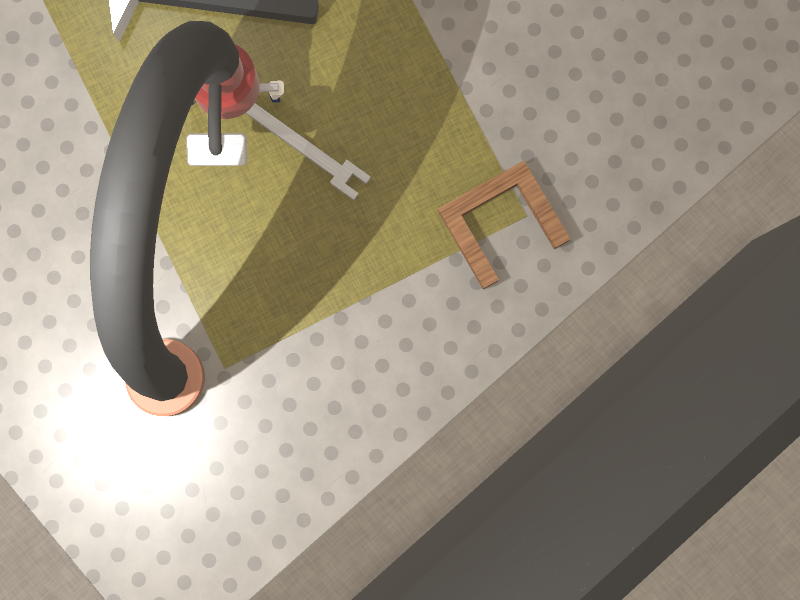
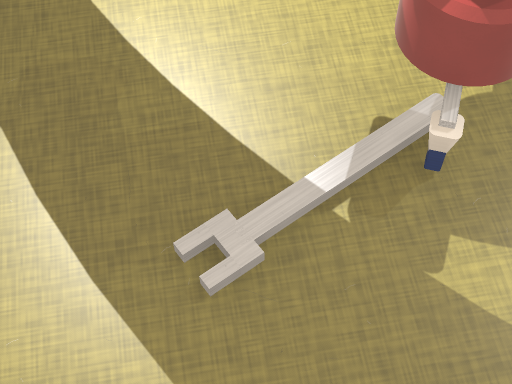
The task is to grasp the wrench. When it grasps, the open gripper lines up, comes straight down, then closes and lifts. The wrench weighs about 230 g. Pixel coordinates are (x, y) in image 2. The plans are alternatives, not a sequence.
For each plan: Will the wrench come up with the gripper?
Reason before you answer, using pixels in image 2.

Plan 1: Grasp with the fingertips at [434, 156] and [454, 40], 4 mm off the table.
Way in: clear.
The fingers overlap it by 5 mm from their tips.
They only catch its edge, so the first finger pushes it aside.
Answer: No

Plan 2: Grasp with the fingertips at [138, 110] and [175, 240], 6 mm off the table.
Way in: a finger hits the wrench at [173, 242].
Answer: No

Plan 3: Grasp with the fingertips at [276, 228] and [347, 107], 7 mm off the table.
Way in: a finger hits the wrench at [270, 224].
Answer: No

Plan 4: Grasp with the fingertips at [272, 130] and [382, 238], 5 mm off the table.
Way in: clear.
The fingers overlap it by 4 mm from their tips.
Width at the pads: 15 mm
Once gripped, the pads press on it head-on.
Weight: about 230 g
Center of mass: [314, 188], 8 mm horizontally from the middle of where it's gripped
The pads can hold that.
Answer: Yes

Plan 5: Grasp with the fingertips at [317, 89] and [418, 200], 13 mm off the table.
Way in: clear.
Between the pads: nothing. They close 4 mm short of it.
Answer: No
